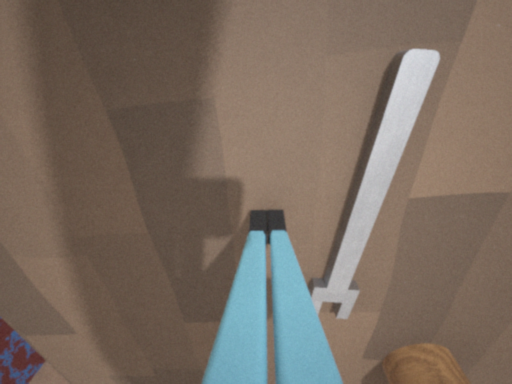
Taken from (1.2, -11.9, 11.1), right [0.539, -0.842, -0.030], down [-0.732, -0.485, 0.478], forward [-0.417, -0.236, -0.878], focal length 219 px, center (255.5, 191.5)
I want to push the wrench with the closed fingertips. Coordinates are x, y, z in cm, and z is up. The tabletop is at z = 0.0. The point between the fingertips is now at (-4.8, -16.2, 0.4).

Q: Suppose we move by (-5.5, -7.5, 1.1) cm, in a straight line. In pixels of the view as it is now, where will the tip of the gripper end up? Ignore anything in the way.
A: (310, 323)

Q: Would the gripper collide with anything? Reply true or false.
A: false
